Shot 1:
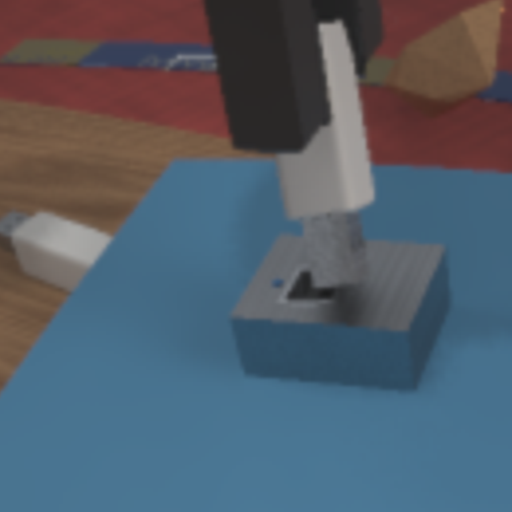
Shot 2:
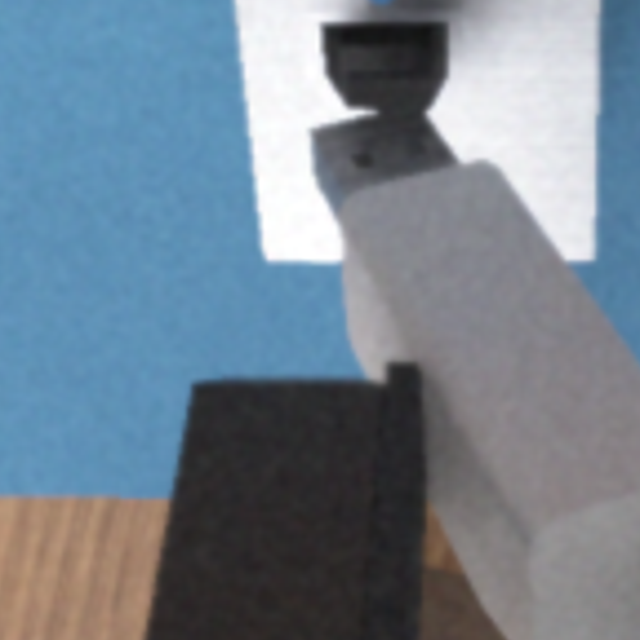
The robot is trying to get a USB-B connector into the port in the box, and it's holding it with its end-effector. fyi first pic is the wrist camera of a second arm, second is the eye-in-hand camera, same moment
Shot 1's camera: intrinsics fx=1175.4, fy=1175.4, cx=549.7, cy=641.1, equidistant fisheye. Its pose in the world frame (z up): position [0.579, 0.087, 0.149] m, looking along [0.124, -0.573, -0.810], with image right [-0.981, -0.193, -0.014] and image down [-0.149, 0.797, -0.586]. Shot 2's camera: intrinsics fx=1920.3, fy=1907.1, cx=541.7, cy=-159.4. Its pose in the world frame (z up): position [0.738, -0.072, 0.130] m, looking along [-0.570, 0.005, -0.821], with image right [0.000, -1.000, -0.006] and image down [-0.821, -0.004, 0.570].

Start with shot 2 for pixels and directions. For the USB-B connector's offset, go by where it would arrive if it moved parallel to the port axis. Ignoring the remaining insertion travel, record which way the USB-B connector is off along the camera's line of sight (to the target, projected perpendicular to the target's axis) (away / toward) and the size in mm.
Away, 6.2 mm

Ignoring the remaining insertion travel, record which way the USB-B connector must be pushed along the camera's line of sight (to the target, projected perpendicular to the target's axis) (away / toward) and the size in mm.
Toward, 6.2 mm

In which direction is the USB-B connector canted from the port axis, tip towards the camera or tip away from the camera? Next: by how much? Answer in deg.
away, 14°

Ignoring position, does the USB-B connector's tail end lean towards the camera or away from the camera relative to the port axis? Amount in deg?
towards, 14°

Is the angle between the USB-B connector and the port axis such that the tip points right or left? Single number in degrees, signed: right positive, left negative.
-21

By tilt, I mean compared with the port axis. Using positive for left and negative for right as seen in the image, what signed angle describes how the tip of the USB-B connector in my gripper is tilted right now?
21°
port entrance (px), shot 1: (314, 286)
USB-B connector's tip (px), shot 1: (343, 280)
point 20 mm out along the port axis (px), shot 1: (296, 187)
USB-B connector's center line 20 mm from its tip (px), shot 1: (323, 163)
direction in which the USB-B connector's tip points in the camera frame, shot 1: [0.12, 0.86, 0.49]
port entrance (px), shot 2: (385, 65)
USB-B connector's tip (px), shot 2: (366, 157)
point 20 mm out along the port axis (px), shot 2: (361, 287)
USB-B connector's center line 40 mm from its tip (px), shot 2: (601, 549)
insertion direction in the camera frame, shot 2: [0.01, -0.57, 0.82]
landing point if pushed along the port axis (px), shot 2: (369, 130)
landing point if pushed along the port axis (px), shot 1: (345, 293)

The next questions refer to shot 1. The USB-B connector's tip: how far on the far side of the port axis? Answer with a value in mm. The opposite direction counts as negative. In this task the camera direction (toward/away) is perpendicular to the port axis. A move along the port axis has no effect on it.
-3.8

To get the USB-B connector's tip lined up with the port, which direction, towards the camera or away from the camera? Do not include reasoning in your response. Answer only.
away
